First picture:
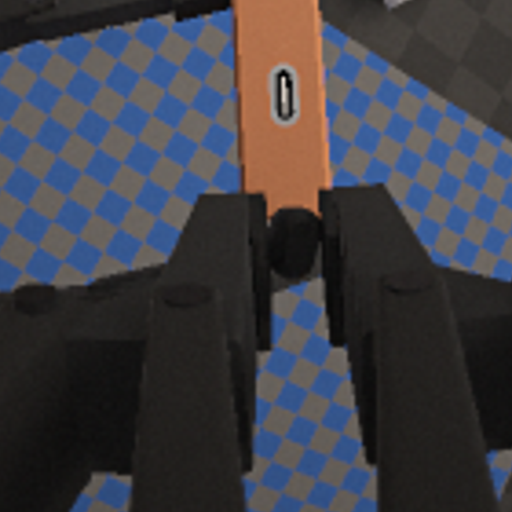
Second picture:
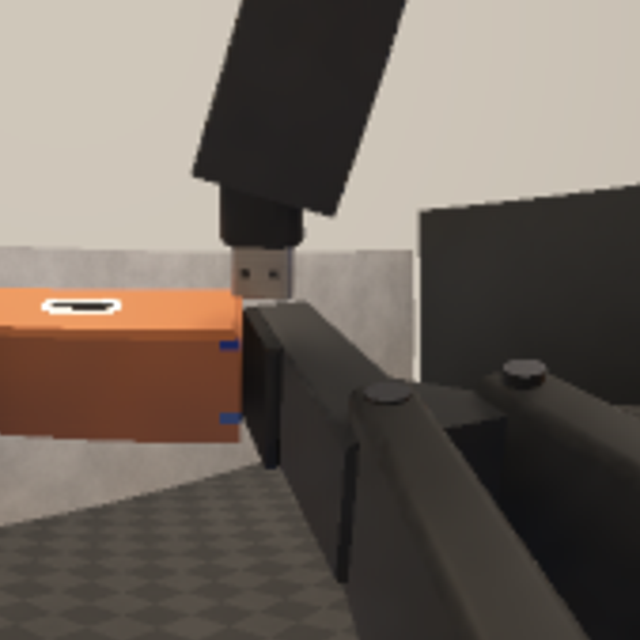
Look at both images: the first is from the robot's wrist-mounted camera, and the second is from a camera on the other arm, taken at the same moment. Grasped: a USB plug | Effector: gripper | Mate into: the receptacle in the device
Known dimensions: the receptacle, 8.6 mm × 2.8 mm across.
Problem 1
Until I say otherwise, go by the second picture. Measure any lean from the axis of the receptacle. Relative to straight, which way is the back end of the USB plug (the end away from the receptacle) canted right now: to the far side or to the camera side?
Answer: Far side
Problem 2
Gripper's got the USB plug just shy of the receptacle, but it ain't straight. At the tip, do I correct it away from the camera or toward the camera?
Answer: Away
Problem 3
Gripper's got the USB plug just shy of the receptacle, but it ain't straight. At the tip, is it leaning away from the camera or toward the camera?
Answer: Toward
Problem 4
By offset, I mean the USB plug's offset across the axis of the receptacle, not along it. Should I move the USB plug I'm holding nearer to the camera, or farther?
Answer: I should move it farther.
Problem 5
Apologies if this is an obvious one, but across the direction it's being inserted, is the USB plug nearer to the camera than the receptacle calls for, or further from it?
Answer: nearer
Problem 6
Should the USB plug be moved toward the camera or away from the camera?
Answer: away from the camera
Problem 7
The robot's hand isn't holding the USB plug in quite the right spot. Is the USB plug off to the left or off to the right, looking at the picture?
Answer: It's off to the right.
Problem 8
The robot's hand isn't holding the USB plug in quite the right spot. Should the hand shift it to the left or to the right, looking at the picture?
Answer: It should shift it to the left.
